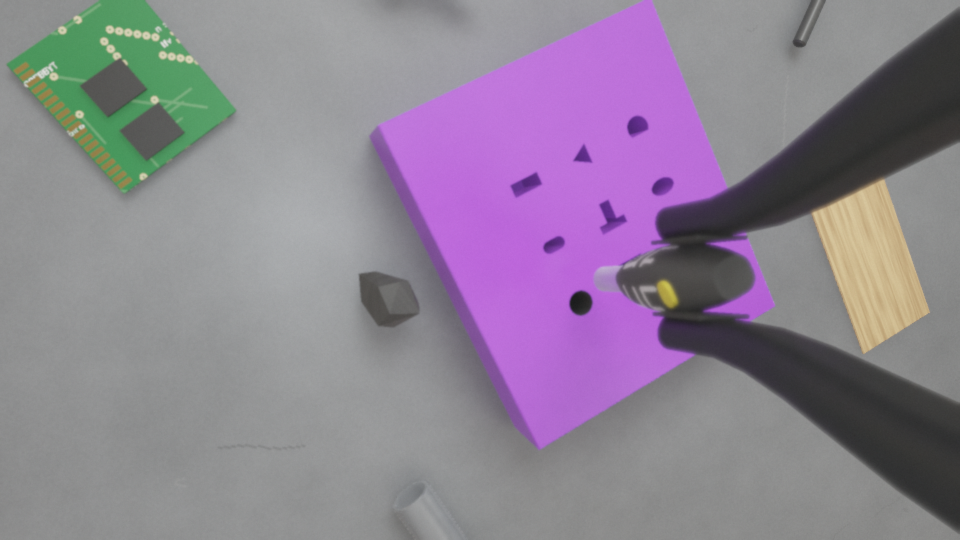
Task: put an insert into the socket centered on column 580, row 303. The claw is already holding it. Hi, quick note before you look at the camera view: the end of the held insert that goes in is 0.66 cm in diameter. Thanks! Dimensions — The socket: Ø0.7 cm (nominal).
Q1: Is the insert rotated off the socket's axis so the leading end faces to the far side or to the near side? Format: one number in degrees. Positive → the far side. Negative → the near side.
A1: 1

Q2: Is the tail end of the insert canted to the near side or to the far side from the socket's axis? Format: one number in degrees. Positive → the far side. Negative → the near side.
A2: -1

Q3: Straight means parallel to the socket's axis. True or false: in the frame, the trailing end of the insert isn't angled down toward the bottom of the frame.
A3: True

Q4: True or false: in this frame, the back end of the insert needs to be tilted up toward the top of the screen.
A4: False

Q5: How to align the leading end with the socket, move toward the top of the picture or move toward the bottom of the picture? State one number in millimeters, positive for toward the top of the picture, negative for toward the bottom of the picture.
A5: -8

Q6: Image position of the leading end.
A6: [604, 279]

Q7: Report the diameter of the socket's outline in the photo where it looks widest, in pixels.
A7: 25 px

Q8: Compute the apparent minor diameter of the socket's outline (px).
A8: 23 px

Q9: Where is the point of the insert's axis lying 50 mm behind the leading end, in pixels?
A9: [716, 277]

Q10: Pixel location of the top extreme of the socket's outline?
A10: [583, 291]

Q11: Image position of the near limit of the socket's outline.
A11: [569, 300]

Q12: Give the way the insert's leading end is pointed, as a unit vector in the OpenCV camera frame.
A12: [-0.25, 0.02, 0.97]

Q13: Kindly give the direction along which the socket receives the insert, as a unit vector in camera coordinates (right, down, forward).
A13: [-0.26, -0.07, 0.96]

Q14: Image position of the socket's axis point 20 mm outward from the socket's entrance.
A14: [612, 312]

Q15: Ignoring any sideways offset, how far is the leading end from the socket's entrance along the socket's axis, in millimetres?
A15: 12 mm

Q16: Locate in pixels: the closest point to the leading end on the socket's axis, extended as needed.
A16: [598, 308]

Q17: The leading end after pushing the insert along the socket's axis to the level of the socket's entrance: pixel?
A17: [586, 275]

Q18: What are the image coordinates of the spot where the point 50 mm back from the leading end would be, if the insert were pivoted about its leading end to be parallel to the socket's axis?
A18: [717, 300]
